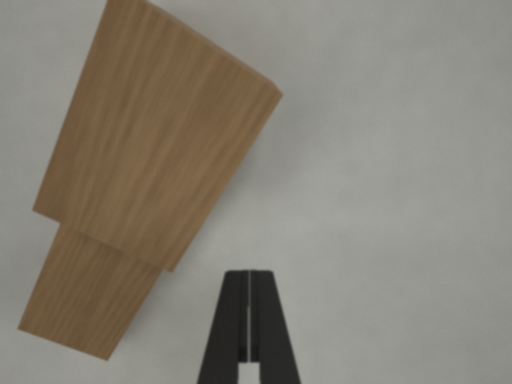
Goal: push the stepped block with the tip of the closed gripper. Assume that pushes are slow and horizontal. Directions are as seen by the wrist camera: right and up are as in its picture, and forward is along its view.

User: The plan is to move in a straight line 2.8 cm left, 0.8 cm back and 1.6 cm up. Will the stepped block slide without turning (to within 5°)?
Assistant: Yes.

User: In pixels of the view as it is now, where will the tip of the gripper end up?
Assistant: (159, 232)
